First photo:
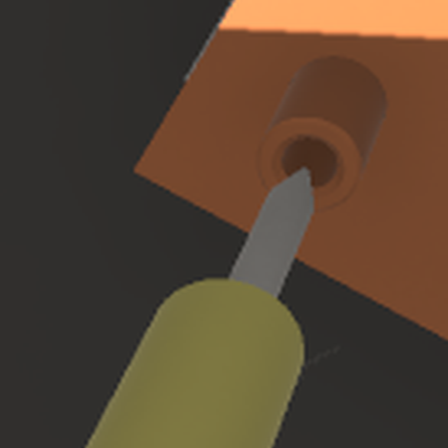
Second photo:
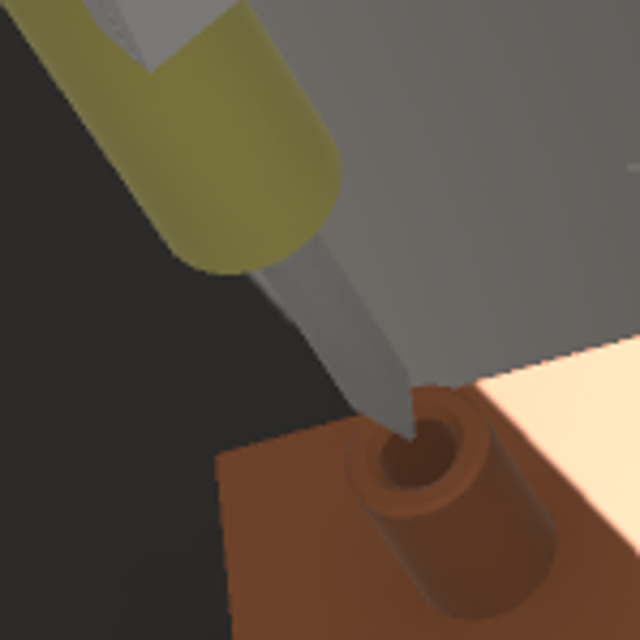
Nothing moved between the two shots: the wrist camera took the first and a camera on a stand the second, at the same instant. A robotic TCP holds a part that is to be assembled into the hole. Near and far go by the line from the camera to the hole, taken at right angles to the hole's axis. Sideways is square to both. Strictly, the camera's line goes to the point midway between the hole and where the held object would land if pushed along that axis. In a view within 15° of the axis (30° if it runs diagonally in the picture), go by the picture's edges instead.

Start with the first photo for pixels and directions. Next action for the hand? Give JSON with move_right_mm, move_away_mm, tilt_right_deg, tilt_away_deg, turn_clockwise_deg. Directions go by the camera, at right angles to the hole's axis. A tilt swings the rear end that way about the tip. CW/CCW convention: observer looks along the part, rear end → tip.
{"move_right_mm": 0.1, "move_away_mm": 0.2, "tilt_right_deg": 0, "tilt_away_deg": 0, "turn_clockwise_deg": 0}
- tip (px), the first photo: (305, 170)
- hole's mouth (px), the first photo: (308, 166)
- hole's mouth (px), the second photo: (414, 447)
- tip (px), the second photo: (410, 436)
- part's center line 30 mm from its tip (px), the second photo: (225, 153)
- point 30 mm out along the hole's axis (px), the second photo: (229, 166)
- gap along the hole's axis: 1.0 mm
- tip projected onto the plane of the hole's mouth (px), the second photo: (417, 445)
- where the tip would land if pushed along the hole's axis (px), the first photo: (307, 164)
